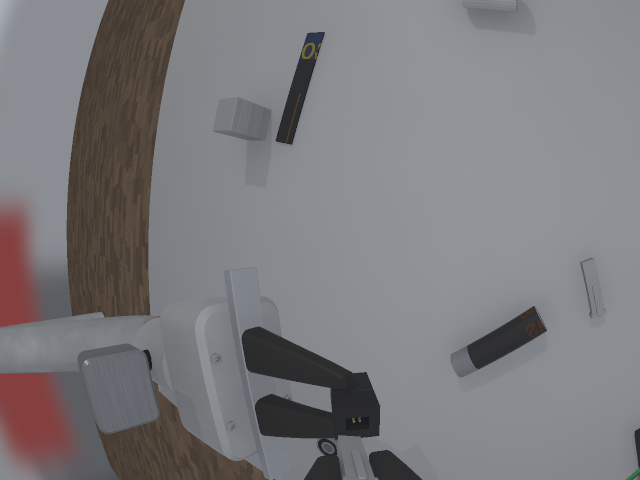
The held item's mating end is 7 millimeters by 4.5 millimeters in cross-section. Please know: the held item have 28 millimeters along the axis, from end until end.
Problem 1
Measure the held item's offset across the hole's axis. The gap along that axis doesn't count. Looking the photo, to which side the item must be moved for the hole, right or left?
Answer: Right
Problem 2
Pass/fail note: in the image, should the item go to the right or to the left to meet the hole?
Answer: To the right
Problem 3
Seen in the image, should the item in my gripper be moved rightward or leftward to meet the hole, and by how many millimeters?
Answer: Rightward, 4.0 mm
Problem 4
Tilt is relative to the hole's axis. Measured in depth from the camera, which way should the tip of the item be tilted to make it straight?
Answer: Toward the camera
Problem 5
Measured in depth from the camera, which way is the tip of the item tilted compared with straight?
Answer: Away from the camera
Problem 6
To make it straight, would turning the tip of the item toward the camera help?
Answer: Yes
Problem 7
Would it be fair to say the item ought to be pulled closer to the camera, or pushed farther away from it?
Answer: pulled
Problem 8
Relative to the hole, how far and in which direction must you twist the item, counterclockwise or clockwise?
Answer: Twist it 9.9° counterclockwise.
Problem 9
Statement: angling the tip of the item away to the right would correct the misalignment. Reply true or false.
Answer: true
